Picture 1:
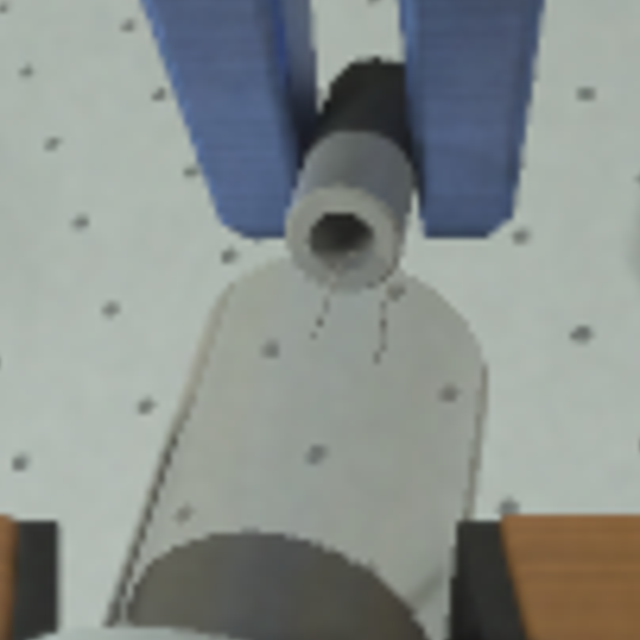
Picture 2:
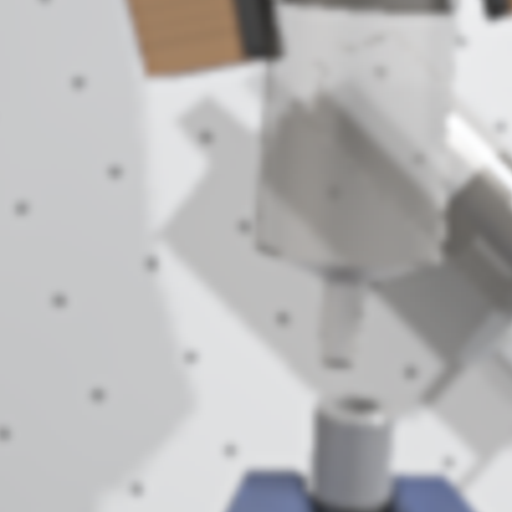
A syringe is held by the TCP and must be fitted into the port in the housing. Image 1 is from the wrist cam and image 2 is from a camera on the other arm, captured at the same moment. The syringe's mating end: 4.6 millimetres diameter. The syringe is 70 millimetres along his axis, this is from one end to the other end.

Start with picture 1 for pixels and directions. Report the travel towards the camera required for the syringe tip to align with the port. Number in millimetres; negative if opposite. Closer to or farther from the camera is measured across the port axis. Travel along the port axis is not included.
-0.7
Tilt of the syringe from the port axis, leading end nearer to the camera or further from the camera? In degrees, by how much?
Nearer, 5 deg
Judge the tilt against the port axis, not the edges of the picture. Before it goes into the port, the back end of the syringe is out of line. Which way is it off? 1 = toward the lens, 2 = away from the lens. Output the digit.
2
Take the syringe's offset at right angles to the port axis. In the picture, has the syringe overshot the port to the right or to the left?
It has overshot to the right.
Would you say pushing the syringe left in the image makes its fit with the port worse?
No
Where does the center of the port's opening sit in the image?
[342, 241]
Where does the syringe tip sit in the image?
[364, 271]
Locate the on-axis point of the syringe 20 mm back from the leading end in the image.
[321, 459]
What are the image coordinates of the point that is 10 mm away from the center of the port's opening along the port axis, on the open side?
[323, 313]
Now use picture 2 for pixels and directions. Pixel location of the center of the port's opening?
[355, 405]
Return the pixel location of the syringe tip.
[337, 364]
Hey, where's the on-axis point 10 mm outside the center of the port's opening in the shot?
[362, 312]
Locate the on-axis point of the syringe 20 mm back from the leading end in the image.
[352, 168]
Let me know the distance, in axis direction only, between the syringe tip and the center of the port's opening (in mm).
4.4 mm
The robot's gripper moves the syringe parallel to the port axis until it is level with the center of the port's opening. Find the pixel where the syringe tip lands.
[335, 404]
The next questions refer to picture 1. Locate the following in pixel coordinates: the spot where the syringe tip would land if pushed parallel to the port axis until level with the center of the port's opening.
[371, 240]
